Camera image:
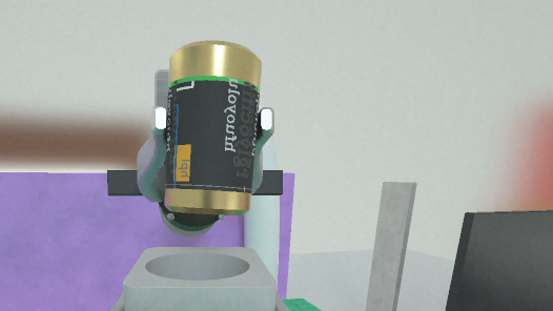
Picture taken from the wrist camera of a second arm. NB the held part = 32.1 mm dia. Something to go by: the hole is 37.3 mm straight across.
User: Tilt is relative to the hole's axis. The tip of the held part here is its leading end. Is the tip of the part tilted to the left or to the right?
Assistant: The tip is tilted to the left.
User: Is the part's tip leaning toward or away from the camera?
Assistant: It's leaning toward the camera.
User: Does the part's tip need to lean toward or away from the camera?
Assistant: It needs to lean away from the camera.
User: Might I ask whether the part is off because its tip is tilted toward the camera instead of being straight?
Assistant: Yes
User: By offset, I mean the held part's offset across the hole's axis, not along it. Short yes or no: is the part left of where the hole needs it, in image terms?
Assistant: No
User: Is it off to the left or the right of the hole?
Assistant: right
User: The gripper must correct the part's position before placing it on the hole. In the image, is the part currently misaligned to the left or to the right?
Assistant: To the right
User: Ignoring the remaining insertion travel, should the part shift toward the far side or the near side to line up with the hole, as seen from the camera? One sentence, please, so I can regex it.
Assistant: It should shift toward the near side.
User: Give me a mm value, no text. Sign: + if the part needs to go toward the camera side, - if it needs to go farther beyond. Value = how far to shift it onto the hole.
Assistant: 11.8
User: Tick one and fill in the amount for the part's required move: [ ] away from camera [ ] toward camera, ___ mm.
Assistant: Toward camera, 11.8 mm
